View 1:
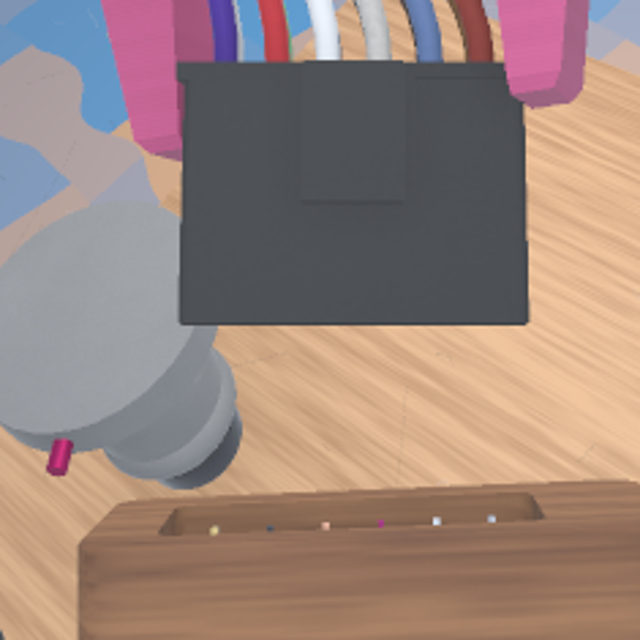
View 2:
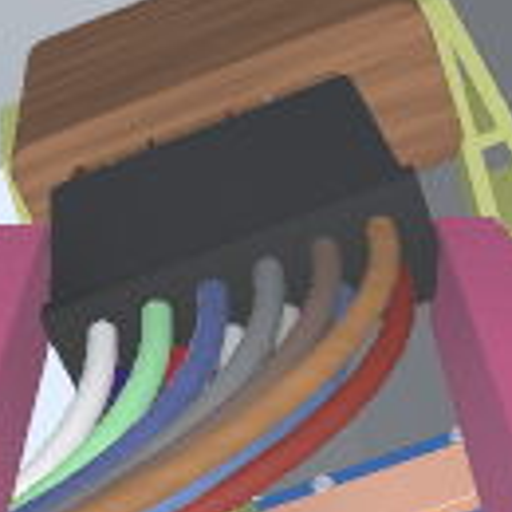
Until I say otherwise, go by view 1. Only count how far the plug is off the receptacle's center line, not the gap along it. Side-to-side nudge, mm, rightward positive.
-1.0 mm
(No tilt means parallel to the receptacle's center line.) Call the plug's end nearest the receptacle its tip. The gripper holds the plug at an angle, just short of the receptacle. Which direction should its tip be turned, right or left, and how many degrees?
Right, 2 degrees
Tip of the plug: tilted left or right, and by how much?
Left by 2°
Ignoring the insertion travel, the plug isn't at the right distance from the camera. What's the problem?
It's too far from the camera.
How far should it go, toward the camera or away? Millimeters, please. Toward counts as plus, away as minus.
+7.7 mm
